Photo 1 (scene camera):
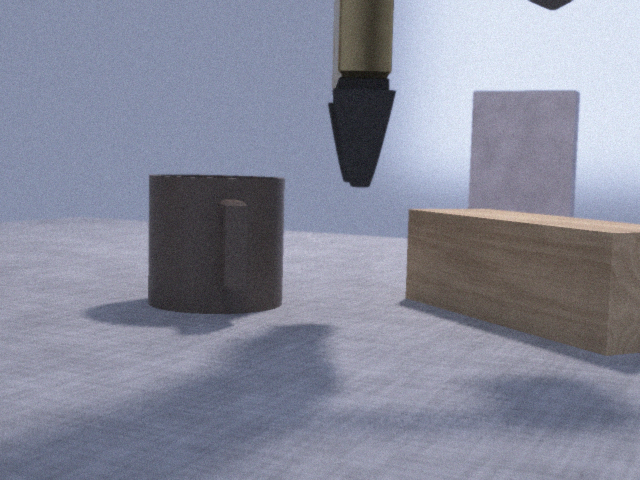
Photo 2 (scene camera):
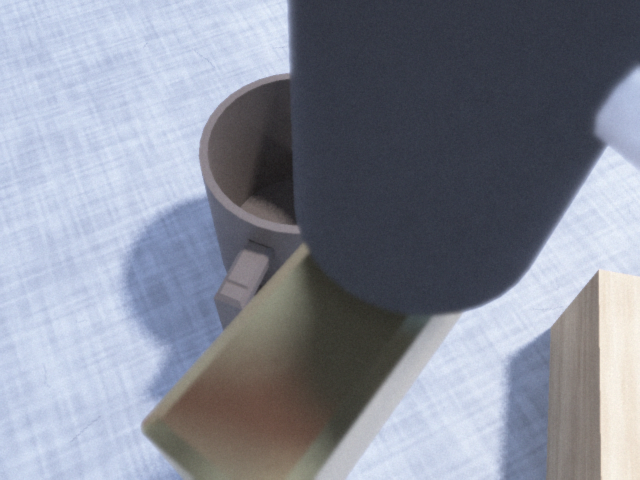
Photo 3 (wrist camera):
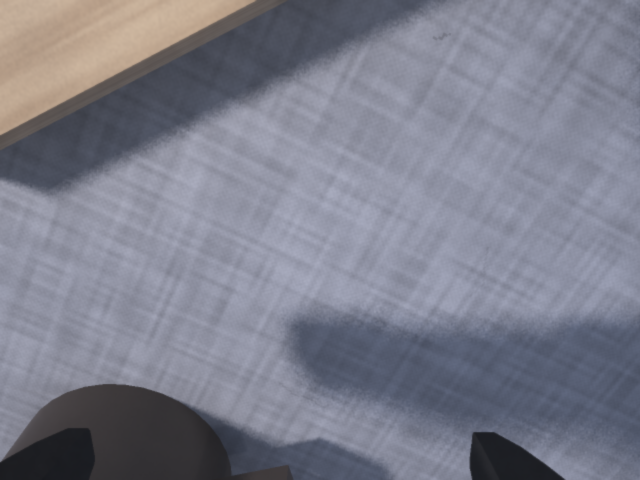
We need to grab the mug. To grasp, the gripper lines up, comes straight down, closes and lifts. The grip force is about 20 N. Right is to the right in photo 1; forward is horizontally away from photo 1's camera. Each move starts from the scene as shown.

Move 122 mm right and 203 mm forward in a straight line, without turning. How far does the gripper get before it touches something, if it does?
All the way

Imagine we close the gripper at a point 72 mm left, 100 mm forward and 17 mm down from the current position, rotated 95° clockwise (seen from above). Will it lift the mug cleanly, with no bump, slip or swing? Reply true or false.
false

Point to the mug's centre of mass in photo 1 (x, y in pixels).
(217, 251)

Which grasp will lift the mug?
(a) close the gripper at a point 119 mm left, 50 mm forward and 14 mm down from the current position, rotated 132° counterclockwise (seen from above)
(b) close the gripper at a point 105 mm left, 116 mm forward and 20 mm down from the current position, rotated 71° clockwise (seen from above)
(a)

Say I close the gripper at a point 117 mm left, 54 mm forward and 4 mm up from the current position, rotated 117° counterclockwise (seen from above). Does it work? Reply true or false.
false

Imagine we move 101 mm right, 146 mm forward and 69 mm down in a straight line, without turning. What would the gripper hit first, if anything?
The block
